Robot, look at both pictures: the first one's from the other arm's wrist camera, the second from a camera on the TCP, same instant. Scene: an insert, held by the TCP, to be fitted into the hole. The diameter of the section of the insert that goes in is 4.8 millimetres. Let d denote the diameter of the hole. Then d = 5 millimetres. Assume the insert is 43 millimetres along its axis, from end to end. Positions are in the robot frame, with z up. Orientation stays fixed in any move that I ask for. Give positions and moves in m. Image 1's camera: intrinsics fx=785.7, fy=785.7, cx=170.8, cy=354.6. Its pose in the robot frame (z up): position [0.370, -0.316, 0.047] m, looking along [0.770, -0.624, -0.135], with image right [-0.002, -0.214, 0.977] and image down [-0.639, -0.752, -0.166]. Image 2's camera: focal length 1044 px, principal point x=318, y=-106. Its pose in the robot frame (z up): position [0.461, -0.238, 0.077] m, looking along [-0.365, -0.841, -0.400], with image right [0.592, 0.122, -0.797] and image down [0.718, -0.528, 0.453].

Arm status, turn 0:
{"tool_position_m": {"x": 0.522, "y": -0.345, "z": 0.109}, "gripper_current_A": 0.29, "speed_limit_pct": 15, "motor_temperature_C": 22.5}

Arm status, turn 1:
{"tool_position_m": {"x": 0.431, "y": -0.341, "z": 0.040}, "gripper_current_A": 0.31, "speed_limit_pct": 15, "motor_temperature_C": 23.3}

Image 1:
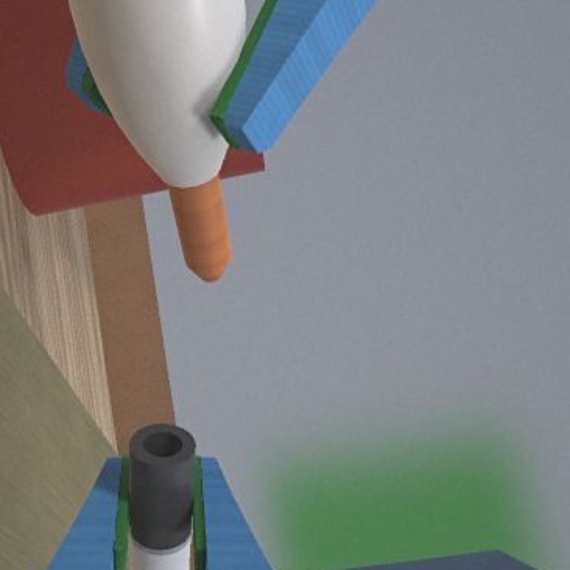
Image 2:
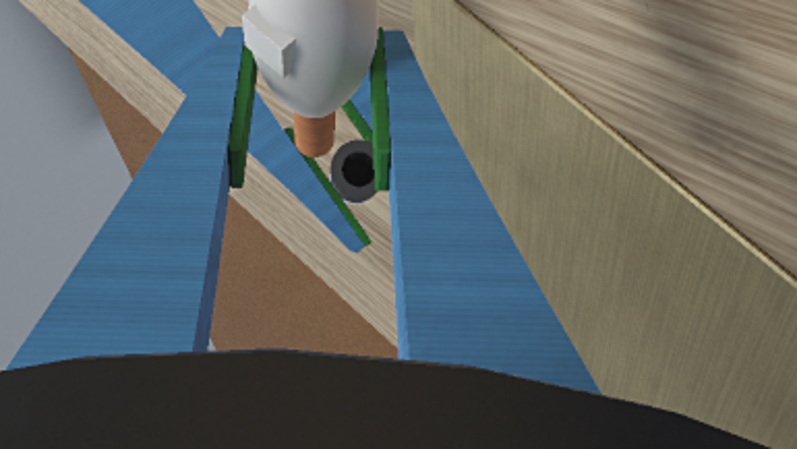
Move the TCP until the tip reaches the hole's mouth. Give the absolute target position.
{"x": 0.432, "y": -0.366, "z": 0.029}
